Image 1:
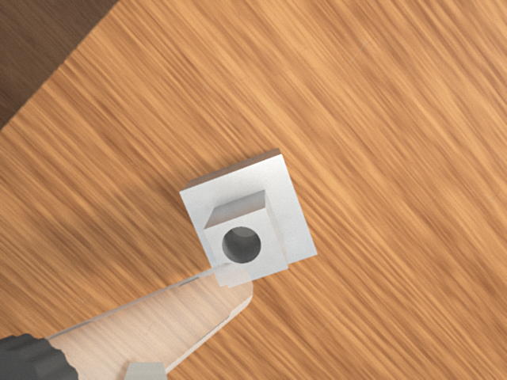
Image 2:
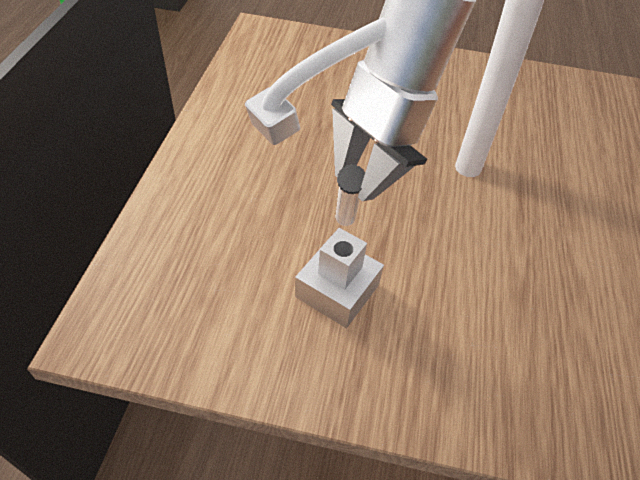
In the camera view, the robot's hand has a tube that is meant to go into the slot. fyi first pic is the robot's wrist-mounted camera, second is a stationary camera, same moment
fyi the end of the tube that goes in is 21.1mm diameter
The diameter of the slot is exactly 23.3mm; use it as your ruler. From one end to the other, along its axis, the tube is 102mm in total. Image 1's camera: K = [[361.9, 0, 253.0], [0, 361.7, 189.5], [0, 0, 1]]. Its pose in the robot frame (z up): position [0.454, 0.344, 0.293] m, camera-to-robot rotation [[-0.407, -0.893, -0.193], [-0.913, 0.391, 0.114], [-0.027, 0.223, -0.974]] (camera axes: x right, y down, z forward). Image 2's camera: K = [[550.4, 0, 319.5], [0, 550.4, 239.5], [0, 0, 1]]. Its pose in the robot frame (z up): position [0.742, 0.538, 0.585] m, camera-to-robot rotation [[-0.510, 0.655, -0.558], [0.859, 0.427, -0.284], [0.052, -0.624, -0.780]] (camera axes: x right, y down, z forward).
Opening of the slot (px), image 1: (241, 245)
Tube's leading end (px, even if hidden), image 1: (230, 287)
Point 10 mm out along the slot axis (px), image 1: (240, 251)
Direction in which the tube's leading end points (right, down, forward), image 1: [0.31, 0.03, 0.95]
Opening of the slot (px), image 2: (343, 248)
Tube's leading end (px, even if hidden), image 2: (345, 216)
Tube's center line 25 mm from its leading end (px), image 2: (347, 208)
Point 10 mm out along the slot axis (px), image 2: (344, 243)
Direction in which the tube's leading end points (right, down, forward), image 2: [-0.01, 0.29, 0.96]
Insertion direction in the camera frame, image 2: [-0.05, 0.62, 0.78]
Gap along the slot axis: 59.3 mm
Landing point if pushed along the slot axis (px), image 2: (341, 251)
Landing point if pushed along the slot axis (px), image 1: (239, 238)

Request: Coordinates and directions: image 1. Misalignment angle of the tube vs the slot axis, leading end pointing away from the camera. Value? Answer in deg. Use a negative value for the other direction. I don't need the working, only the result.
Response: 12

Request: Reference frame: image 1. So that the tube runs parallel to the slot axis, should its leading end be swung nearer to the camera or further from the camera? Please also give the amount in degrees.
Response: 12 degrees nearer

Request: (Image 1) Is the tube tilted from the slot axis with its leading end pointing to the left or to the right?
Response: Right

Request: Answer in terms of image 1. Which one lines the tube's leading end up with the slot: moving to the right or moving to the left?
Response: Right

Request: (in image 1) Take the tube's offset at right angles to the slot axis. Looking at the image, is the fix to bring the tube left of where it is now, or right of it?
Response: The fix is to bring it right.

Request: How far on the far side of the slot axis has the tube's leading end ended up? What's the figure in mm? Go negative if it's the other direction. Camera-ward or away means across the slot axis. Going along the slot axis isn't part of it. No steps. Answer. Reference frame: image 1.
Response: -4.1
